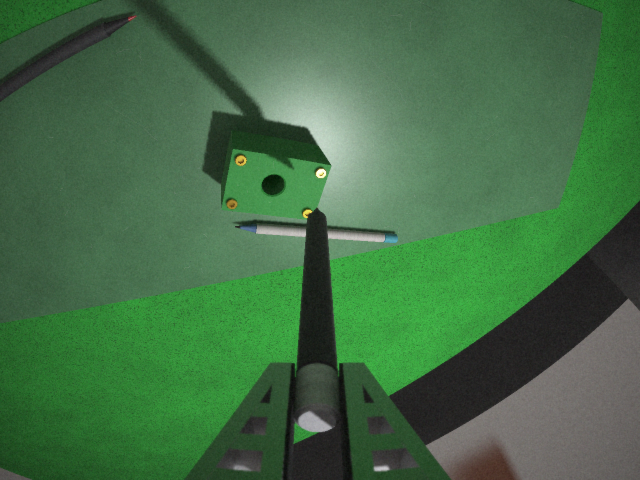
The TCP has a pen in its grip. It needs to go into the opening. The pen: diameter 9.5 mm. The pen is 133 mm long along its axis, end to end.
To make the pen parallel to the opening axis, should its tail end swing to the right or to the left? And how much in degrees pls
9 degrees right

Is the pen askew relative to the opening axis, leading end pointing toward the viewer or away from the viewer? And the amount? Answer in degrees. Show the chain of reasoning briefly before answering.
Leading end at (316, 208)
50 mm back along its center line: (316, 247)
If it were straight, that would be at (345, 270)
The difference has a component of 27.0 px toward the viewer
At about 1.77 px/mm, that's 27.0 / 1.77 = 15.3 mm
Its tail end leans asin(15.3 / 50) = 18° that way, so its leading end points away from the viewer
Answer: 18 degrees away

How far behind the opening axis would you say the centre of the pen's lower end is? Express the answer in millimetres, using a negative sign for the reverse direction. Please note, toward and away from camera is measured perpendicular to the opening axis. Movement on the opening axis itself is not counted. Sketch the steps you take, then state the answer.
Leading end at (316, 208), opening at (273, 185)
Gap along the axis ≈ 27.2 mm
Pushed straight in, it lands at (305, 184)
Its miss has a component of 10.7 px away from the viewer
Scale that way ≈ 1.47 px/mm
Offset = 10.7 / 1.47 = 7.3 mm
Answer: 7.3

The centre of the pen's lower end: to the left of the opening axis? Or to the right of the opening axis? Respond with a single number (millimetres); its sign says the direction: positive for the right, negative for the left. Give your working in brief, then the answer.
Leading end at (316, 208), opening at (273, 185)
Gap along the axis ≈ 27.2 mm
Pushed straight in, it lands at (305, 184)
Its miss has a component of 30.7 px to the right
Scale that way ≈ 1.7 px/mm
Offset = 30.7 / 1.7 = 18.1 mm
Answer: 18.1
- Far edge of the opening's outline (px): (277, 194)
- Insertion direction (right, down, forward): [-0.25, -0.60, 0.76]
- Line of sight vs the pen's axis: 18 degrees
